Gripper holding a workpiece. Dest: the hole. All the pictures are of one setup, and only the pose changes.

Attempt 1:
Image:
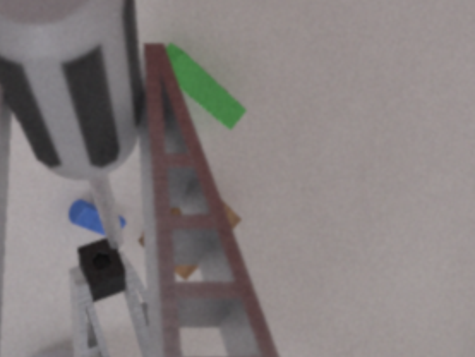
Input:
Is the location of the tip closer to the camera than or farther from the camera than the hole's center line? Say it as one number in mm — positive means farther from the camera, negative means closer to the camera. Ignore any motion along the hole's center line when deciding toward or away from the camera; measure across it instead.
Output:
2.3
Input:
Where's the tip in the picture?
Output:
[116, 242]
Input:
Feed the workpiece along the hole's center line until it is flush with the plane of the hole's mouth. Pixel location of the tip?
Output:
[116, 253]
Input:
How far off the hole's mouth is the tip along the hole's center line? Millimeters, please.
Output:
11.2 mm

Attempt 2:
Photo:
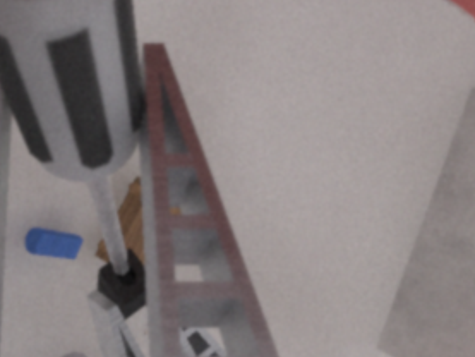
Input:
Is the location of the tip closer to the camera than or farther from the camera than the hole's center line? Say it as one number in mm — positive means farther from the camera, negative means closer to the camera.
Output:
2.0
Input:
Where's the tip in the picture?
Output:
[121, 267]
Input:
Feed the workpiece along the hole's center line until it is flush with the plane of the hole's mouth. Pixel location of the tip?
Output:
[121, 268]
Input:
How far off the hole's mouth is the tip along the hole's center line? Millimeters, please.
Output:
0.4 mm

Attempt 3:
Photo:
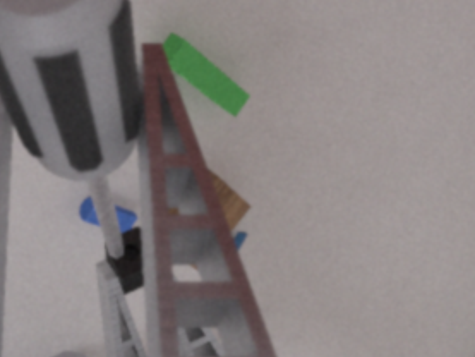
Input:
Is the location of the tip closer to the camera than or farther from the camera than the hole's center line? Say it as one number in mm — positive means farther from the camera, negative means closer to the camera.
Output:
-1.9
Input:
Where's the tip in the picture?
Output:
[116, 250]
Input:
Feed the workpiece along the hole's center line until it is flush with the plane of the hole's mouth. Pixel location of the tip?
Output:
[116, 257]
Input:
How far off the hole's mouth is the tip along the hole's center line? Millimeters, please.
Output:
6.3 mm

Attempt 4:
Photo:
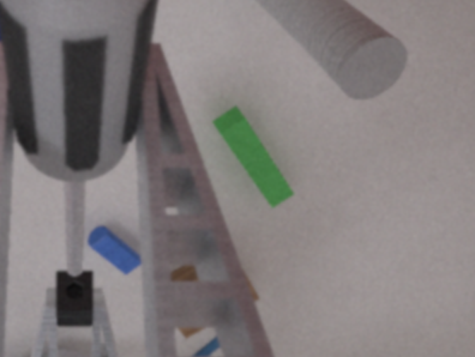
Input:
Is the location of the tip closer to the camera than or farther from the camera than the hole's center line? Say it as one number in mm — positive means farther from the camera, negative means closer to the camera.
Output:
0.0
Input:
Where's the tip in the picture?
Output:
[74, 269]
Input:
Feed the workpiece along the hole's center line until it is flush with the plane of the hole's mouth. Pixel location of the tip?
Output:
[74, 290]
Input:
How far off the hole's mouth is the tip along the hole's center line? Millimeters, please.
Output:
22.1 mm

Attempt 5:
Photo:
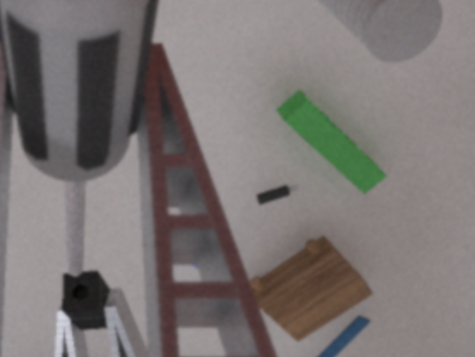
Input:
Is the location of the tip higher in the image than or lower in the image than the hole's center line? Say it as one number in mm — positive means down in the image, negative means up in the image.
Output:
0.0
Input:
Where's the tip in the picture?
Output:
[75, 269]
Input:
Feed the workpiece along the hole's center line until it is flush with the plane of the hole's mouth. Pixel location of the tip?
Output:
[91, 290]
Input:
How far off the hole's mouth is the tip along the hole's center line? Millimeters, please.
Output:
21.0 mm

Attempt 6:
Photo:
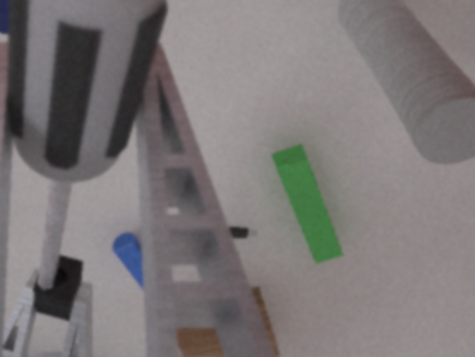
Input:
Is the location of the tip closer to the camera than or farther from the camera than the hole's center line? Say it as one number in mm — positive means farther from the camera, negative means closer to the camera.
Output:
-2.2
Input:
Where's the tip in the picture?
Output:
[45, 281]
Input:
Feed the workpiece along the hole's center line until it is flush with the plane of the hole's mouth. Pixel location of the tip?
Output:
[45, 283]
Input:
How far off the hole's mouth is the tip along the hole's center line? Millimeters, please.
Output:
1.8 mm
